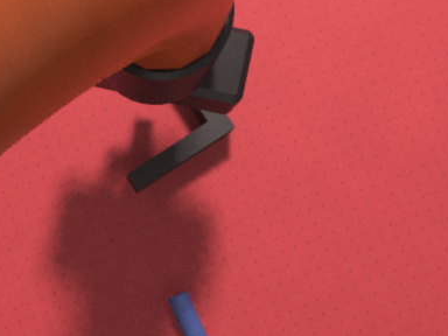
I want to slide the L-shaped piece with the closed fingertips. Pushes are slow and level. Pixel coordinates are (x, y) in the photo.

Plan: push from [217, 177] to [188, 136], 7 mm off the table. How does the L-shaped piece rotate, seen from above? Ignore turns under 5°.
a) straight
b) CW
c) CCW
a

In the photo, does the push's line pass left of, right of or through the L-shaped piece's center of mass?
Through it

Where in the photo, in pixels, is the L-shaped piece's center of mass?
[185, 131]

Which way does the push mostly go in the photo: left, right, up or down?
up
